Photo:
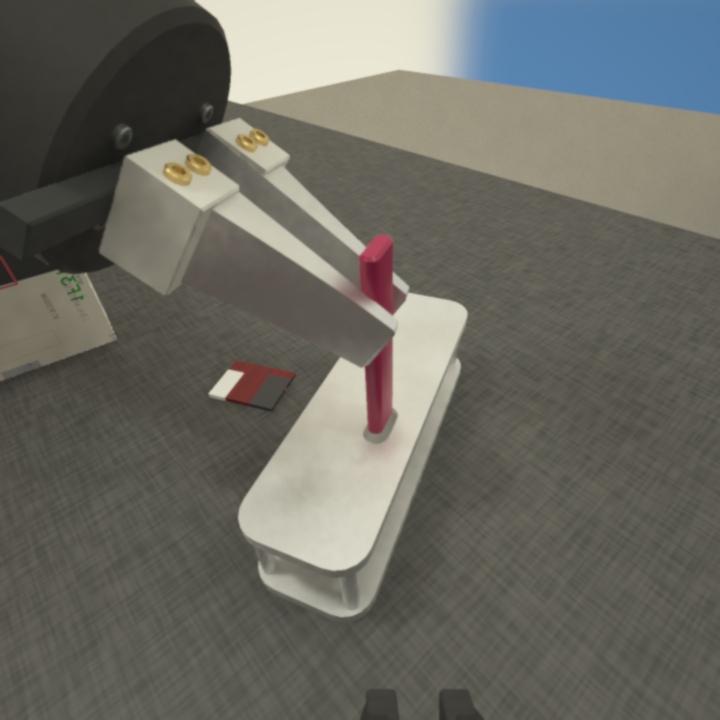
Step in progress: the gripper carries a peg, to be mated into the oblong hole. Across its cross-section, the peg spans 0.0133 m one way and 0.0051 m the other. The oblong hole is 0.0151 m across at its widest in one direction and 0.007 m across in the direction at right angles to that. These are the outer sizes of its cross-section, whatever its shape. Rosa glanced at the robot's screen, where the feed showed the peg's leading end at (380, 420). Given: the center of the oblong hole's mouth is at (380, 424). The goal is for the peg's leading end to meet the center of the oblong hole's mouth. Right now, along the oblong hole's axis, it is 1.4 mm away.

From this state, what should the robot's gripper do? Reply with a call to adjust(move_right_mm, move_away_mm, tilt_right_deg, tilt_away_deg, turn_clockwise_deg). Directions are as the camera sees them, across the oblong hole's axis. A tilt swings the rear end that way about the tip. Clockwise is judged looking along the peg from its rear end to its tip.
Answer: adjust(0.1, -0.4, 0, 0, 0)

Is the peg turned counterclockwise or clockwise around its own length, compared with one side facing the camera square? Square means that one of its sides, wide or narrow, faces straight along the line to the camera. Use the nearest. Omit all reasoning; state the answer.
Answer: Clockwise

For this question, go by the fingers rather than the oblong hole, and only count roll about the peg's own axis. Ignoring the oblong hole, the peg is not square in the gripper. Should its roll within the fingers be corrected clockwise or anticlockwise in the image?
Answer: Anticlockwise

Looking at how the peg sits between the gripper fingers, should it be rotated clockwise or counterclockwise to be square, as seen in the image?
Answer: Counterclockwise

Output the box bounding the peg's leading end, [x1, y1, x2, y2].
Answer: [370, 407, 389, 433]

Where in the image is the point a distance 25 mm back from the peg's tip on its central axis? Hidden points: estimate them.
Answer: (379, 361)

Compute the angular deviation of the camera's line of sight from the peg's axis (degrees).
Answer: 42

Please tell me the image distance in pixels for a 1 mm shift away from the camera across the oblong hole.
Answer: 2.4

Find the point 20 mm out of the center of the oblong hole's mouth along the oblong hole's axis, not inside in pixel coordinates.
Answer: (379, 378)

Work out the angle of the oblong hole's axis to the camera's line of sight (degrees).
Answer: 41

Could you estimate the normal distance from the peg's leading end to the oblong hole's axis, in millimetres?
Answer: 0.4

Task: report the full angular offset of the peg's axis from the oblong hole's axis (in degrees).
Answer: 0
